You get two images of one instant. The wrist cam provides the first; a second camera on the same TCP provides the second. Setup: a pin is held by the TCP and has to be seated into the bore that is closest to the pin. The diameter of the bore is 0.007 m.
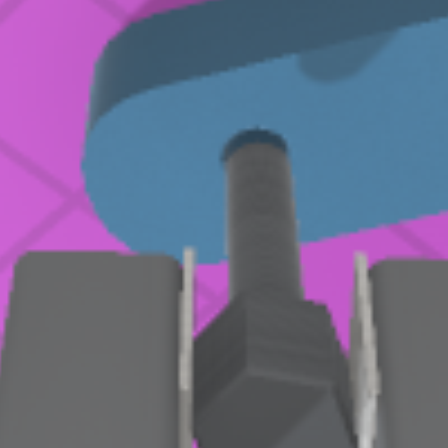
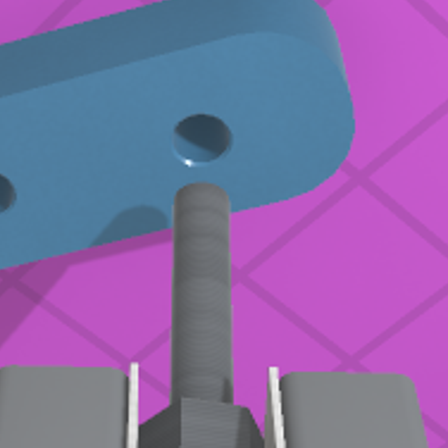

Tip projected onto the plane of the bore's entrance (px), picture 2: (200, 166)
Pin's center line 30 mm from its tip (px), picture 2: (201, 402)
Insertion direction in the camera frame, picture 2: [0.03, -0.50, 0.86]
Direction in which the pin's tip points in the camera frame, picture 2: [0.04, -0.66, 0.75]
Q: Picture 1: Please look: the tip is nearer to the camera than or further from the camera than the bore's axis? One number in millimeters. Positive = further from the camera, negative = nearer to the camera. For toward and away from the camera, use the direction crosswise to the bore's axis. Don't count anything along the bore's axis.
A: -3.8
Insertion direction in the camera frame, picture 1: [0.03, -0.50, 0.87]
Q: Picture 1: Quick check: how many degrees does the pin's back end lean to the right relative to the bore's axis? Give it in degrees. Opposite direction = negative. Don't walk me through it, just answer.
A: +1
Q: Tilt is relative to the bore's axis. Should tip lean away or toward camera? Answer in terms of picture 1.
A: toward
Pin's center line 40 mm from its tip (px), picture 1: (272, 397)
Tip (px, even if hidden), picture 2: (201, 196)
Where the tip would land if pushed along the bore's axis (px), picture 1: (257, 128)
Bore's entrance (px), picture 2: (200, 140)
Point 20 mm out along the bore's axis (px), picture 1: (259, 285)
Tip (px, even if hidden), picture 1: (258, 168)
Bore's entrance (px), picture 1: (257, 157)
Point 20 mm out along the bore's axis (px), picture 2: (204, 236)
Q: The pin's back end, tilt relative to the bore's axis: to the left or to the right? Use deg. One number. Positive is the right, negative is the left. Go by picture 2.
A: -1
